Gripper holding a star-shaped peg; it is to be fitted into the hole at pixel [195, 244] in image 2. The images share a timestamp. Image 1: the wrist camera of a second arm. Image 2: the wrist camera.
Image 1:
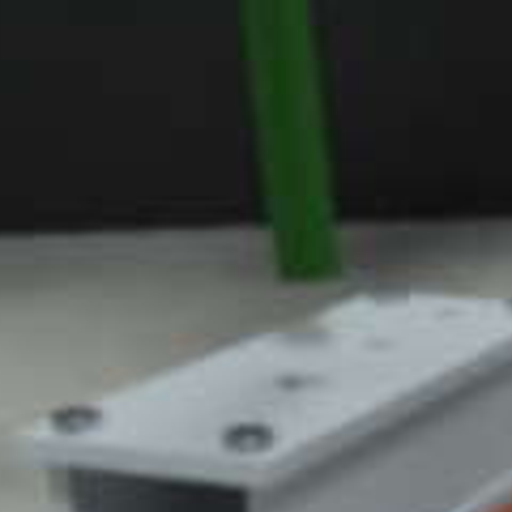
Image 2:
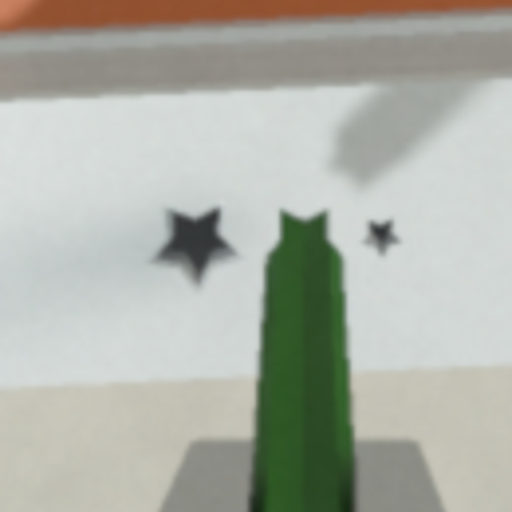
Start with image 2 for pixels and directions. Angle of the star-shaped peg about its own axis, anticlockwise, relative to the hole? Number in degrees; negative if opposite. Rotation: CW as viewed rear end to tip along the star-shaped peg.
-3
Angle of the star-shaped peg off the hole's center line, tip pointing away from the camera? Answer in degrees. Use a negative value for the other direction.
6
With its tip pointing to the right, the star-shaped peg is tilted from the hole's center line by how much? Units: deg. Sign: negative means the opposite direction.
0
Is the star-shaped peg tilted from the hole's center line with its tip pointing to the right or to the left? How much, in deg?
0°
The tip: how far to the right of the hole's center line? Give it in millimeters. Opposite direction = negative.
13
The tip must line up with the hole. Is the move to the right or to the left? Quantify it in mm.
Left, 13 mm
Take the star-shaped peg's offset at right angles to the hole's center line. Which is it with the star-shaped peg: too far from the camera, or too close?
Too close to the camera, 7 mm.
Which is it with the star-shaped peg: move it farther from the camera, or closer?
Move it farther from the camera, 7 mm.
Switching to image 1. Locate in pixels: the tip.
(312, 279)
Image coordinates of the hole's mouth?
(297, 380)
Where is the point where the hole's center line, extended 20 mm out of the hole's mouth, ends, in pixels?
(289, 231)
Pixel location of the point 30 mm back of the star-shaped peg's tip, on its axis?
(285, 60)
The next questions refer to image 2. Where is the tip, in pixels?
(304, 242)
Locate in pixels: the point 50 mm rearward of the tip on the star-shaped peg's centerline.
(303, 494)
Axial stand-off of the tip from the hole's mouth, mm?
11 mm
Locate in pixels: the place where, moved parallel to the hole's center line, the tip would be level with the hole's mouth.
(306, 198)
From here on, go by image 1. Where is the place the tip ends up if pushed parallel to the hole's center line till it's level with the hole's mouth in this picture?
(316, 354)
